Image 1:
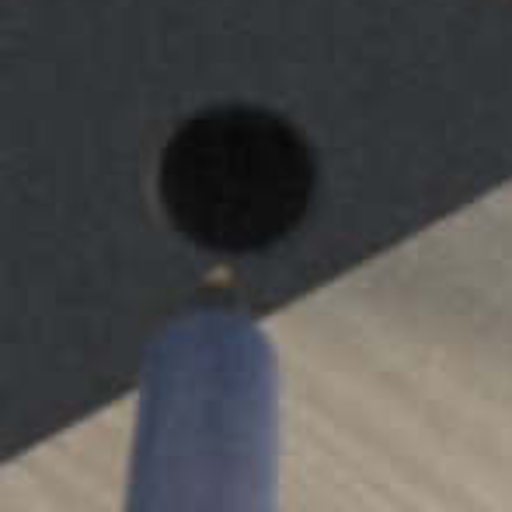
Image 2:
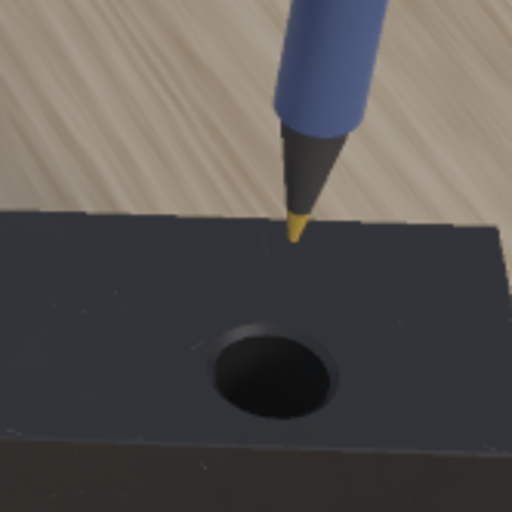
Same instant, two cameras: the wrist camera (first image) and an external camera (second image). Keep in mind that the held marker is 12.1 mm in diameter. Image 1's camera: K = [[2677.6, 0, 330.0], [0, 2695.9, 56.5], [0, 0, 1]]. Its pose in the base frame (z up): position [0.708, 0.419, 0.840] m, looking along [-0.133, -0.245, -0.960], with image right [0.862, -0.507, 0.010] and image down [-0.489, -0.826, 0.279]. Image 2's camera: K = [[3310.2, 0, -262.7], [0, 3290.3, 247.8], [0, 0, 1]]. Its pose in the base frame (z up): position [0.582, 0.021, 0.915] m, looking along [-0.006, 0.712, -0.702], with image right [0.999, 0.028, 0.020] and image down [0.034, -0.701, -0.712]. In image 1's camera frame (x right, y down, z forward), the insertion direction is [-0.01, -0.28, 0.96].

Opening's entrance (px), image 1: [234, 185]
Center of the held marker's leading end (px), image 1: [219, 274]
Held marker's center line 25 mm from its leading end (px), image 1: [211, 377]
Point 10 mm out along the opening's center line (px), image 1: [232, 217]
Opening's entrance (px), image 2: [272, 370]
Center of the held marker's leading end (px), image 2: [293, 238]
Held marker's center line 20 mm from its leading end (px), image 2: [314, 131]
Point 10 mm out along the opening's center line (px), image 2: [282, 322]
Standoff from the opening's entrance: 26.0 mm
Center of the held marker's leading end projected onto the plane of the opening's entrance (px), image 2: [267, 368]
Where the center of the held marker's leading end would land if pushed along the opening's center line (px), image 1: [226, 185]
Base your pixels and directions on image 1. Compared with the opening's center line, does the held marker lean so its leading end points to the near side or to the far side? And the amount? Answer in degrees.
0°
